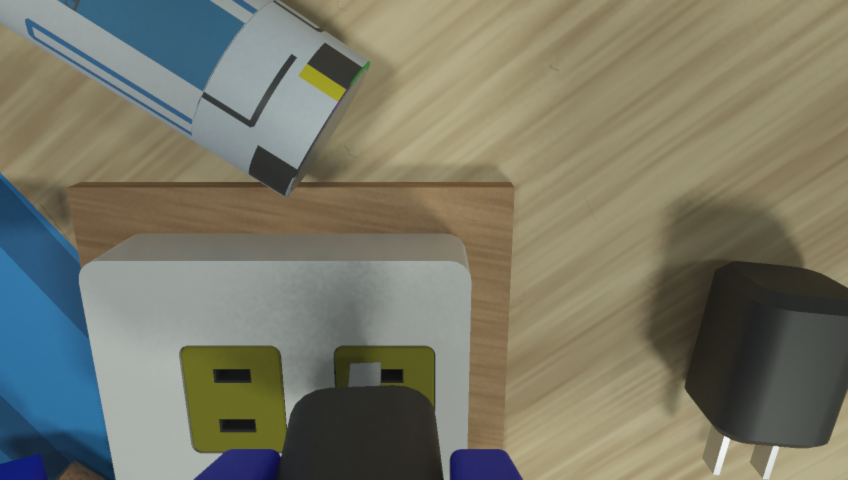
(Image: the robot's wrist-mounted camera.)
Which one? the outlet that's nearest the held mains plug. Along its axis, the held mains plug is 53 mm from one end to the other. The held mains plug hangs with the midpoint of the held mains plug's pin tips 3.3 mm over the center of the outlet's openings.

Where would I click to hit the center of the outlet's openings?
[385, 401]
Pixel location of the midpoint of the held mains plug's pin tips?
[366, 389]
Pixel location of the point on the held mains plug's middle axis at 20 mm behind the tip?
[364, 457]
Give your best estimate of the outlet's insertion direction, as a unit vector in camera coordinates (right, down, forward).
[0.00, -0.30, 0.96]
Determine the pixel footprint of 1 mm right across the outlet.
4.5
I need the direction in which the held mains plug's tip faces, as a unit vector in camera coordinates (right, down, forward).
[-0.07, -0.39, 0.92]
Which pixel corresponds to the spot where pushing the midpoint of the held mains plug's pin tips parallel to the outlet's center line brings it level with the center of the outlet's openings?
[368, 381]
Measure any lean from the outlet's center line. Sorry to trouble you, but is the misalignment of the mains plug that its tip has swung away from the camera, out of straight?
No
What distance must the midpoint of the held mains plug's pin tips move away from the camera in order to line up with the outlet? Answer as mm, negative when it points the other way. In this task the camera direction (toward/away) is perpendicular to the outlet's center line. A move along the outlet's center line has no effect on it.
4.3
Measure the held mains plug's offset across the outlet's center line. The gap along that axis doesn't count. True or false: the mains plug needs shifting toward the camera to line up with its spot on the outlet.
False
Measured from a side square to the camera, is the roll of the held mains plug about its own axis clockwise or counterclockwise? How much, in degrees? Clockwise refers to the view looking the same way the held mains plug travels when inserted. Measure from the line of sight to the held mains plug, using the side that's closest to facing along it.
counterclockwise, 4°
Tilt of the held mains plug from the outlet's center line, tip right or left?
left
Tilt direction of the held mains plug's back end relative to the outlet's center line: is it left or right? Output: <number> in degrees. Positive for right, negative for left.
5
